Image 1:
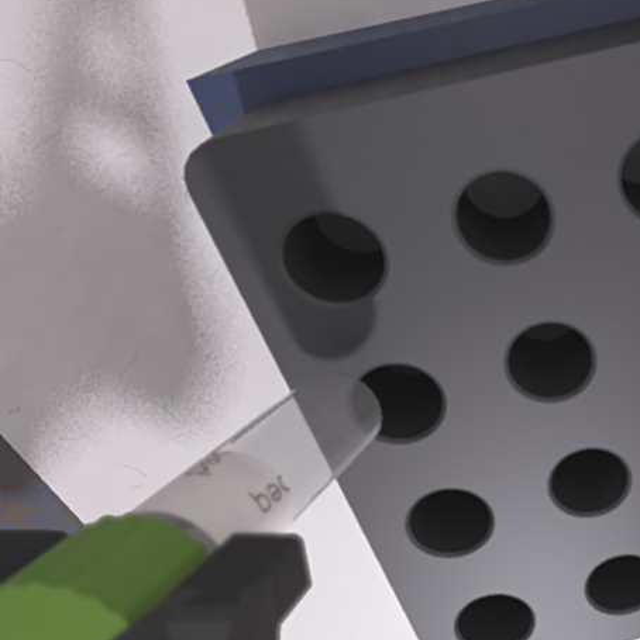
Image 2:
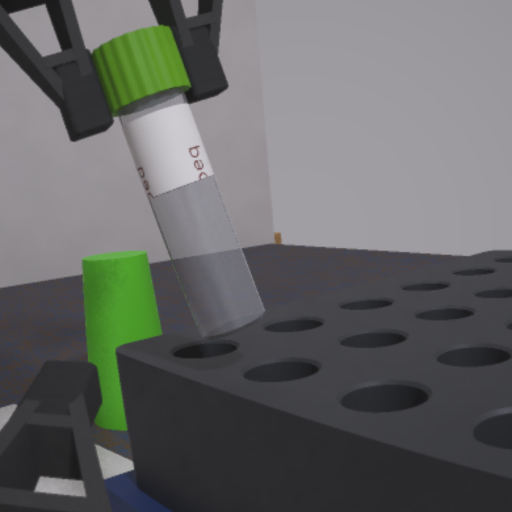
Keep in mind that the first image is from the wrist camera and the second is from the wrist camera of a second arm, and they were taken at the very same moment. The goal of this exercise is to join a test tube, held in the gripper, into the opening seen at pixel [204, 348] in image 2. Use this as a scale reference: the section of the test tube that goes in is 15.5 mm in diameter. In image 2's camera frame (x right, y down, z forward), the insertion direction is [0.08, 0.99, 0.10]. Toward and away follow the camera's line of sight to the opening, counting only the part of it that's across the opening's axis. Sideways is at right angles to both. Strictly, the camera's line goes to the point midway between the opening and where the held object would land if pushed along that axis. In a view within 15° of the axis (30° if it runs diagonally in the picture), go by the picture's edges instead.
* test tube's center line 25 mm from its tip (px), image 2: (194, 222)
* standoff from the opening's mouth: 10.5 mm
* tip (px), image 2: (234, 326)
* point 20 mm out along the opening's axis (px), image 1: (311, 301)
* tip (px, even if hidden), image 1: (340, 409)
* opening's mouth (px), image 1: (333, 260)
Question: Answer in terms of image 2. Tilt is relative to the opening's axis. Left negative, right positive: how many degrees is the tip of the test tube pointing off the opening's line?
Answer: 15°
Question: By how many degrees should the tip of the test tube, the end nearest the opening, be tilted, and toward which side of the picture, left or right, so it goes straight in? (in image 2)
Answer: 15° to the left
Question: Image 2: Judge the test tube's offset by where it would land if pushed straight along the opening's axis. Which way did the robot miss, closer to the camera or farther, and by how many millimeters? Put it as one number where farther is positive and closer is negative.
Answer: -23.6 mm
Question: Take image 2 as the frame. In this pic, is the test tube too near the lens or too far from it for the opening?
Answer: Too near
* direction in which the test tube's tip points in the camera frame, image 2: [0.34, 0.93, 0.12]
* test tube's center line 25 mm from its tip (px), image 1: (269, 473)
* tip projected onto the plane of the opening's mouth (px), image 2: (238, 371)
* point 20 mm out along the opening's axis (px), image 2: (196, 273)
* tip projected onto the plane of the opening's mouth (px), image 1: (349, 383)
